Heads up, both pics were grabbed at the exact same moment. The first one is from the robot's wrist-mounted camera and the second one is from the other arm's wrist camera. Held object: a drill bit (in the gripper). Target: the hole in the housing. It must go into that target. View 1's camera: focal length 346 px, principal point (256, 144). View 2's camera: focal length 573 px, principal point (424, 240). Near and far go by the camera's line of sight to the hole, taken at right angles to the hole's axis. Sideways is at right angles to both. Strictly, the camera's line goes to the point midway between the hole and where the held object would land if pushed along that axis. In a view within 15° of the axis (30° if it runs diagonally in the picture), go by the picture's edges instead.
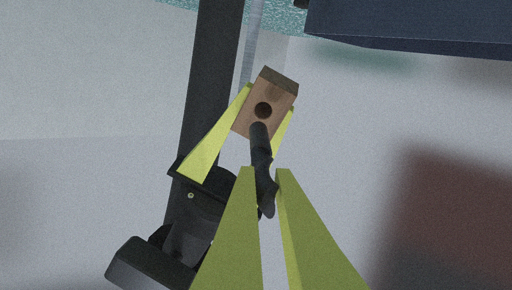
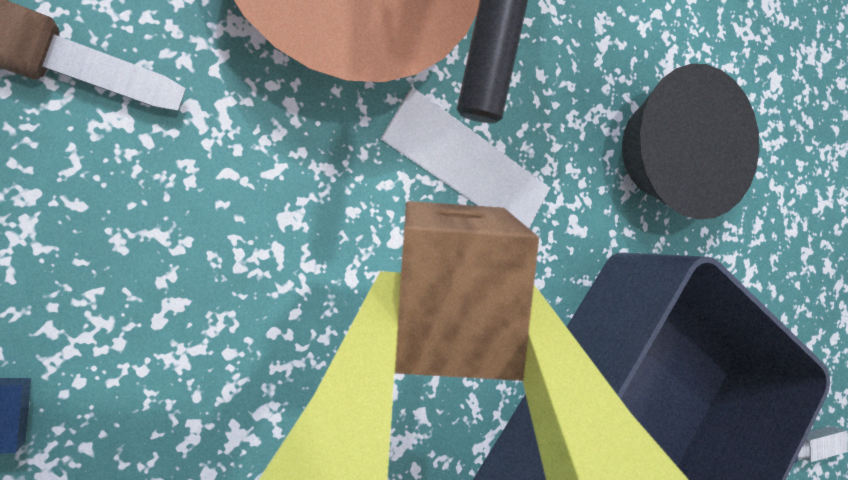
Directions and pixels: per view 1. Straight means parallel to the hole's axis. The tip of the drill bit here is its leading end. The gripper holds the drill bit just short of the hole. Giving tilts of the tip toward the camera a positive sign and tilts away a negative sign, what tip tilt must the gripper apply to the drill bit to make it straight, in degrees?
+7°
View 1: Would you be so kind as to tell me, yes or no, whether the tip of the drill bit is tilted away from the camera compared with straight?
Yes
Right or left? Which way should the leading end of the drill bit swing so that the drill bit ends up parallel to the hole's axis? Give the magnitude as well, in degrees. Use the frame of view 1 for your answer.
Right, 9°
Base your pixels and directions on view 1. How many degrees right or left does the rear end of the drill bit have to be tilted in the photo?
9° left.
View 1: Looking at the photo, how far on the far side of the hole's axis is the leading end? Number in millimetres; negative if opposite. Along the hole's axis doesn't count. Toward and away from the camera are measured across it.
+4
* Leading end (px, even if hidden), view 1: (258, 129)
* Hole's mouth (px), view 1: (263, 110)
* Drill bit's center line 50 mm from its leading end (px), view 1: (262, 165)
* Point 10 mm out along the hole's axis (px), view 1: (261, 115)
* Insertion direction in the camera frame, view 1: [0.15, -0.40, 0.90]
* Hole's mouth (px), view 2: (460, 213)
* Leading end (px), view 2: (478, 118)
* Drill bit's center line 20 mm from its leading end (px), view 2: (497, 29)
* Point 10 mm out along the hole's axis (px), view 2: (463, 171)
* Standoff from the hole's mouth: 22 mm
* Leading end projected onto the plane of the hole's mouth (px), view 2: (469, 216)
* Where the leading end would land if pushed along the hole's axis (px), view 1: (263, 116)
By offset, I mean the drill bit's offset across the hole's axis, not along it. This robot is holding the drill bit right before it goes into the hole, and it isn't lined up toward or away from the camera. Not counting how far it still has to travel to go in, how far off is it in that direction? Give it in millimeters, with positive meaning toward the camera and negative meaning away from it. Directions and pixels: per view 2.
+4 mm
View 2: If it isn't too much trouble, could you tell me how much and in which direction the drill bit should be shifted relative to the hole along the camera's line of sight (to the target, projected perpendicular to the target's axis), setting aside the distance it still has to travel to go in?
4 mm away from the camera
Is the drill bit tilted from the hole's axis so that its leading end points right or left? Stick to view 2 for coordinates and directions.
Left
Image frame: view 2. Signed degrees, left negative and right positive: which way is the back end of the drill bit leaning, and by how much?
+7°
